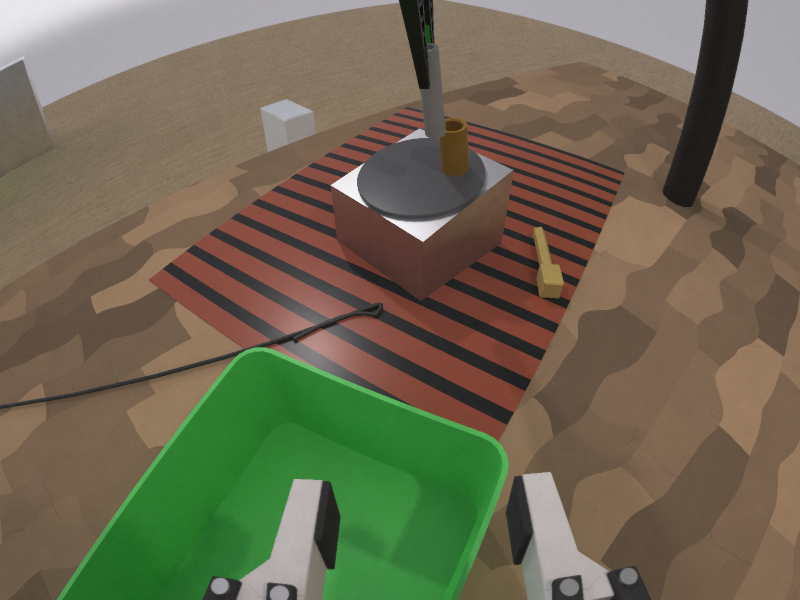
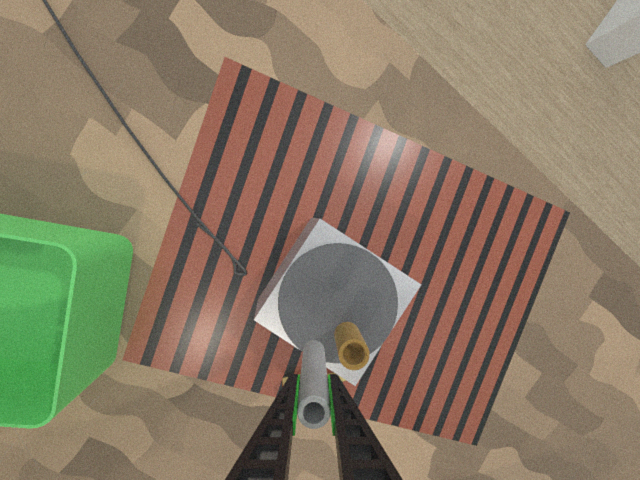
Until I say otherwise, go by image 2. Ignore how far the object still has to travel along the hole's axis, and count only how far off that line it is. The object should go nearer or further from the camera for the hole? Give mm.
Further, 12.1 mm.
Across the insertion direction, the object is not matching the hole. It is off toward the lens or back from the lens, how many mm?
Toward the lens, 12.1 mm.
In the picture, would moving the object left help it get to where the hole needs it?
No
